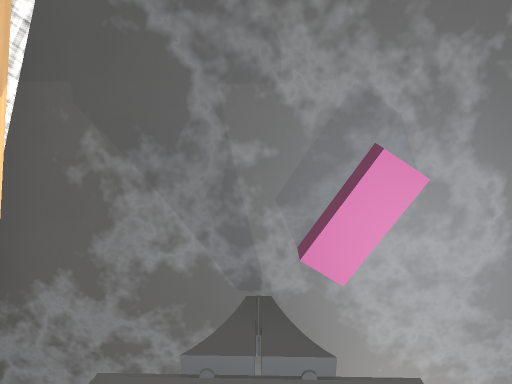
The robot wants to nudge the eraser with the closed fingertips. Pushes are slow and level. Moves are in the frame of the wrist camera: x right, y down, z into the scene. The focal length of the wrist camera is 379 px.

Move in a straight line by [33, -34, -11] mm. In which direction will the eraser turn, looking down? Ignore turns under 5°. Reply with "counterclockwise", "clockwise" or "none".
none
